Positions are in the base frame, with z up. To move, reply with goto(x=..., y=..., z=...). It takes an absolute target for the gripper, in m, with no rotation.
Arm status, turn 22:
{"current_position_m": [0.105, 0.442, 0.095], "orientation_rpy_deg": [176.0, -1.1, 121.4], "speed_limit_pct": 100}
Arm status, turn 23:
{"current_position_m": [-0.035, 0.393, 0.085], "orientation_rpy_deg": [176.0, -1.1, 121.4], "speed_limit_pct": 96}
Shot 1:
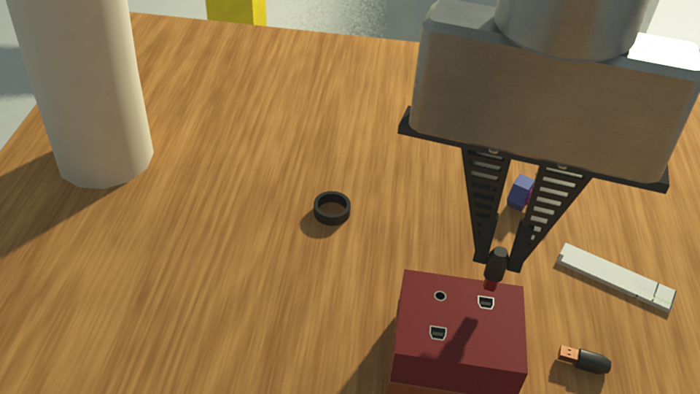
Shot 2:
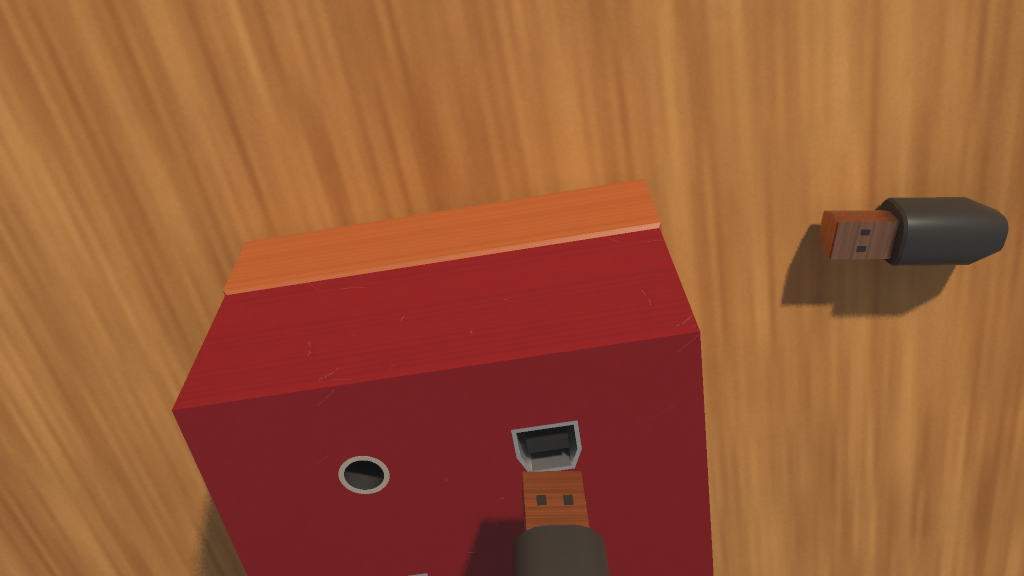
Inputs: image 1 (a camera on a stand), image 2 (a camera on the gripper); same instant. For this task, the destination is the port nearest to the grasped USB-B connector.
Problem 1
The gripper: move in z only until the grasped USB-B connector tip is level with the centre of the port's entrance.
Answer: goto(x=-0.035, y=0.393, z=0.073)
